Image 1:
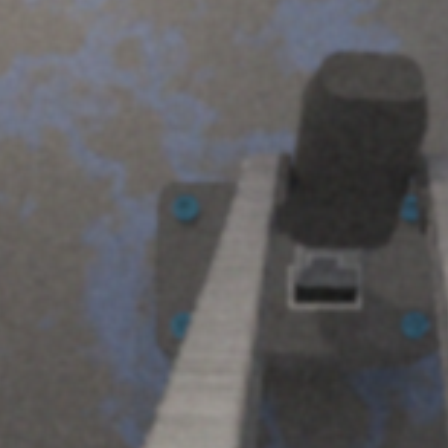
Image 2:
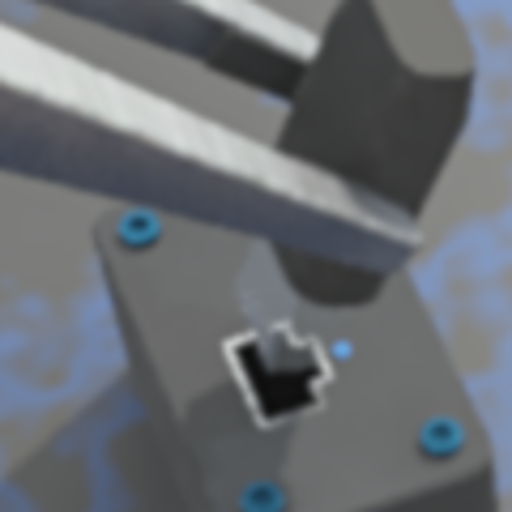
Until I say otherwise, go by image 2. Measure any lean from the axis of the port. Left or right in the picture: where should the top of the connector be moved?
Left

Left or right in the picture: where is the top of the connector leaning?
Right

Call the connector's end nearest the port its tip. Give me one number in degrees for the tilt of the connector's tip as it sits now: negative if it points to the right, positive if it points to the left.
+24°

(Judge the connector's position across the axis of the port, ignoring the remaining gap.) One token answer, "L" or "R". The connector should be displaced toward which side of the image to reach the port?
L

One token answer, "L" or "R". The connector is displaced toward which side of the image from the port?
R

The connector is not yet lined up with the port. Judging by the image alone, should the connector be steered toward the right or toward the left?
Toward the left
